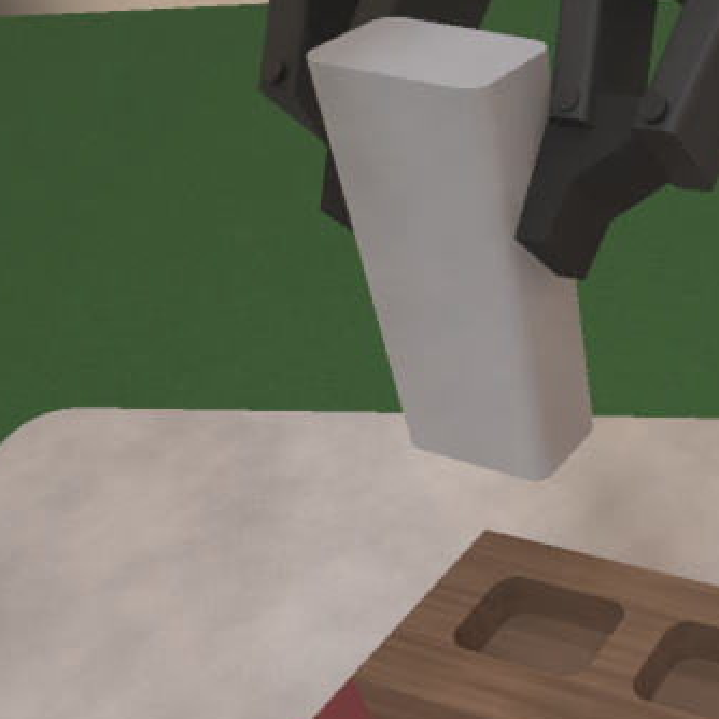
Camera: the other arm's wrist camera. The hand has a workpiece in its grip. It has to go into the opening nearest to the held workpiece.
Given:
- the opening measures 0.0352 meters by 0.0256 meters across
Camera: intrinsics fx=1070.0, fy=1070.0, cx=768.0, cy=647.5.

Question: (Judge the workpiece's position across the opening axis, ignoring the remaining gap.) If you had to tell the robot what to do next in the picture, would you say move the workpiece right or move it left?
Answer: I'd say move it left.
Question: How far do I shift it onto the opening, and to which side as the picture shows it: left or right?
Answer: 3.3 mm to the left
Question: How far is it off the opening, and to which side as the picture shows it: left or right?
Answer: 3.3 mm to the right
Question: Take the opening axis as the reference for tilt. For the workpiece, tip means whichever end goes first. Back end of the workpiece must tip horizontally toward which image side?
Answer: Left
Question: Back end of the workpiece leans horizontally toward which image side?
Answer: Right
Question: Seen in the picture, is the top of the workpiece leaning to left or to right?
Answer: right
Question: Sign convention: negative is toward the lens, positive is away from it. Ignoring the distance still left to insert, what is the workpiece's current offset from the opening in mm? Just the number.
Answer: 3.7
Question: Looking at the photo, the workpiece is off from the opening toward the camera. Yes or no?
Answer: No
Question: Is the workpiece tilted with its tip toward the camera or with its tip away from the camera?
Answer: It's tilted 2° with its tip away from the camera.
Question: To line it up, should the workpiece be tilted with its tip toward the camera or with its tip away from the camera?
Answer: Tilt it 2° with its tip toward the camera.
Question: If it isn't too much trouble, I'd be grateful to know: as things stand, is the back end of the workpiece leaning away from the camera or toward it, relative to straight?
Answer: Toward
